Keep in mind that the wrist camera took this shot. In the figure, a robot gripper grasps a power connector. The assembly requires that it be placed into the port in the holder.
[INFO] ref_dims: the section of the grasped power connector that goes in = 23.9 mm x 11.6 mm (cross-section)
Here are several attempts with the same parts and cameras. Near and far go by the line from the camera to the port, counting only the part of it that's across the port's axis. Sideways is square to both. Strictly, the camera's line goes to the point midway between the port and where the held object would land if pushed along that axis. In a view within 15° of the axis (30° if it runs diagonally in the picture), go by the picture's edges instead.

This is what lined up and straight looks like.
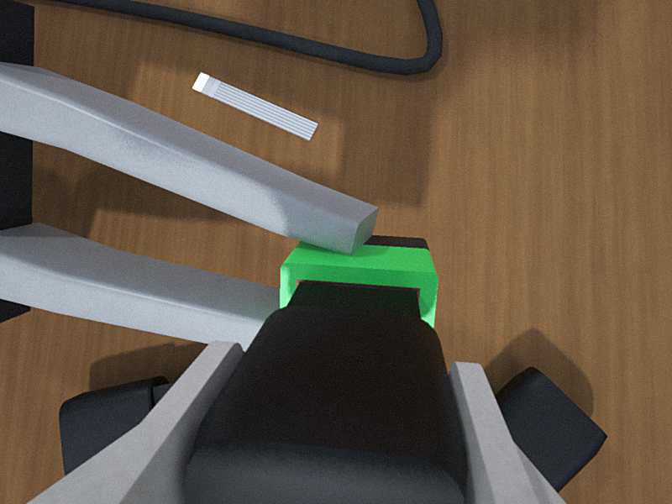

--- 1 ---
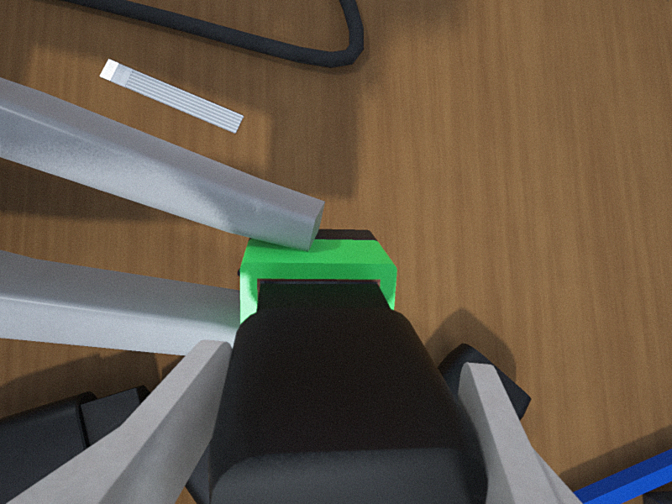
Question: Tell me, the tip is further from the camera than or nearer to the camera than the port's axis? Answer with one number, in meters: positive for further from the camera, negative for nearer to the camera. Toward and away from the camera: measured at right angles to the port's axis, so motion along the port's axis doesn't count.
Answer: +0.0001

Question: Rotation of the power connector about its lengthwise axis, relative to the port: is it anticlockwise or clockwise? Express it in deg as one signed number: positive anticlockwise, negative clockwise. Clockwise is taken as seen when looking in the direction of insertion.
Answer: 0

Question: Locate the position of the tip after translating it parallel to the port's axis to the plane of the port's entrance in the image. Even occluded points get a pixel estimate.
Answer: (318, 308)

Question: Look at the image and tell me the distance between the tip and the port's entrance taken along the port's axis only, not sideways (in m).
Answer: 0.0007

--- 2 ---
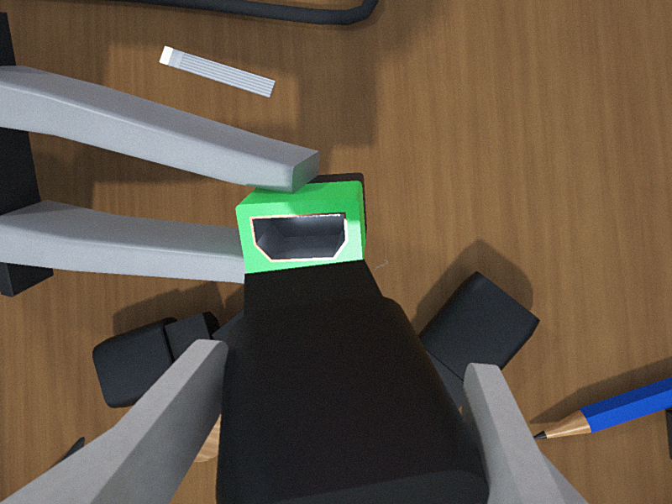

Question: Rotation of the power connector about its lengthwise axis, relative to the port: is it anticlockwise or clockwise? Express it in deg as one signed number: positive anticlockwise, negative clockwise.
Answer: -2

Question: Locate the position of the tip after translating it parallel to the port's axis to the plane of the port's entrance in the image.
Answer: (325, 240)

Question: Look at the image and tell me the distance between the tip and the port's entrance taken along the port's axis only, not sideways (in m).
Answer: 0.0294

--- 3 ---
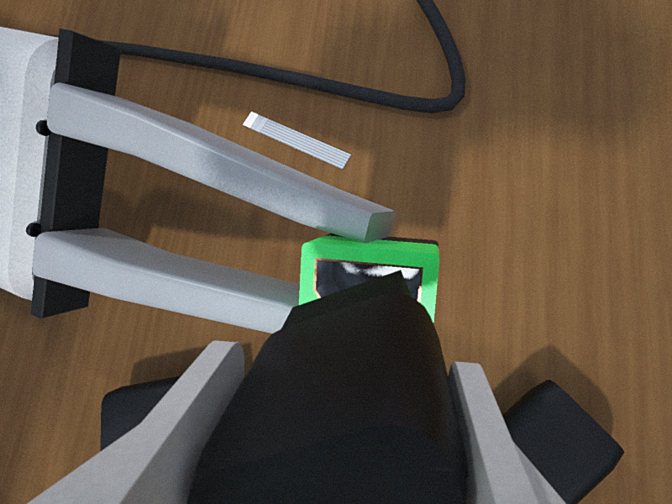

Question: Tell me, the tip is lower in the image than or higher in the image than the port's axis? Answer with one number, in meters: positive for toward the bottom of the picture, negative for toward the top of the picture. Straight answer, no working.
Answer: +0.0023

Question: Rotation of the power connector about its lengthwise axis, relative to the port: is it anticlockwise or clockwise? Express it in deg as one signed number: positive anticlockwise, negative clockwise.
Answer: +24

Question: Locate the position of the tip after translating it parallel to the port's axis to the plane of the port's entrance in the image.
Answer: (365, 299)

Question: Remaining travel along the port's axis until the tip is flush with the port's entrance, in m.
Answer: Unclear from nearly end-on: about 0.0080 to 0.0200 m. A look from the side would help.

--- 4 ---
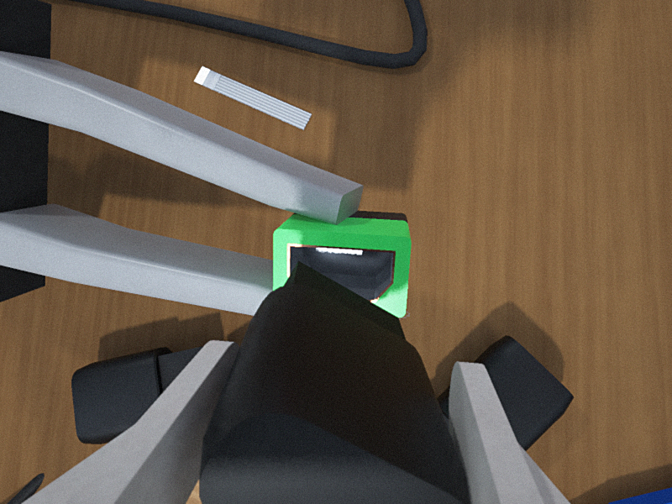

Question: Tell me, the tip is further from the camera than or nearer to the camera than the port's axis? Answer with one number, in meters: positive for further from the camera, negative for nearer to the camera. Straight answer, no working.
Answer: +0.0033

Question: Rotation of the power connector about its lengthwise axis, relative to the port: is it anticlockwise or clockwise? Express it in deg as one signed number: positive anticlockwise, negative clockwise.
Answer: -29

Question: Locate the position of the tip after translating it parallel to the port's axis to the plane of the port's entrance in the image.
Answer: (341, 288)

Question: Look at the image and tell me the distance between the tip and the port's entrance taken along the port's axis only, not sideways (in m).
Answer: 0.0147

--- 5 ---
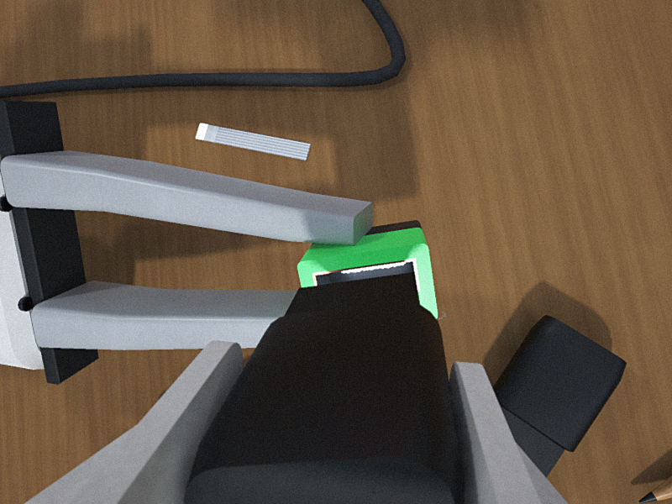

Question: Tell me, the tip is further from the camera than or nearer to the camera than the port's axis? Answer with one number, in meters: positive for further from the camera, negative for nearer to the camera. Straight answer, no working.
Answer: -0.0032

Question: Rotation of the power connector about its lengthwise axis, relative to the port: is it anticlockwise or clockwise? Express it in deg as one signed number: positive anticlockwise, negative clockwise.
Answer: +1

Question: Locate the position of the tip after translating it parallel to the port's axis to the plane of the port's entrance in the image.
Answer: (365, 278)

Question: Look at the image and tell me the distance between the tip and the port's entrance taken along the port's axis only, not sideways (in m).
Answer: 0.0185

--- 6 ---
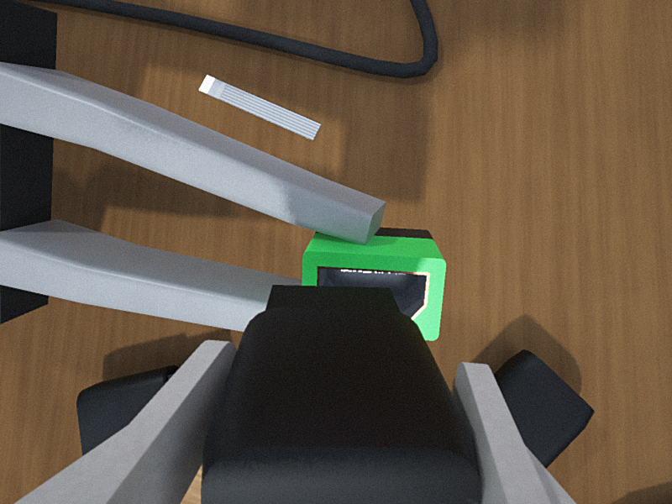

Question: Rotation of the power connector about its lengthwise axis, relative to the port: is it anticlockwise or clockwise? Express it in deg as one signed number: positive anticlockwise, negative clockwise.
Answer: 0

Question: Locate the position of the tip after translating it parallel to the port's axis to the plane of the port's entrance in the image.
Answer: (334, 294)

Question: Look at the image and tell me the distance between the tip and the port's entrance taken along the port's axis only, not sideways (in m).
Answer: 0.0108

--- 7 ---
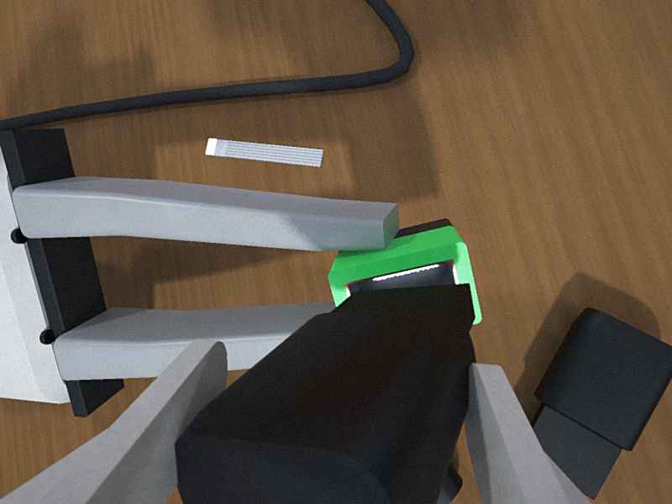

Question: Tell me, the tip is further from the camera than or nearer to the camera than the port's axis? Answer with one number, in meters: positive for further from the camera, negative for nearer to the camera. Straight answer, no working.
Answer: -0.0013

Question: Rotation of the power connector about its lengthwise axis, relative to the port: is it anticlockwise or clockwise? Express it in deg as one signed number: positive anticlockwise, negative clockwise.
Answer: -2

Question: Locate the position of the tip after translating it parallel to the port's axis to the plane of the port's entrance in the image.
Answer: (411, 291)

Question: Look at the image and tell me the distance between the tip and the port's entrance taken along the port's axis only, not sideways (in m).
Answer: 0.0141
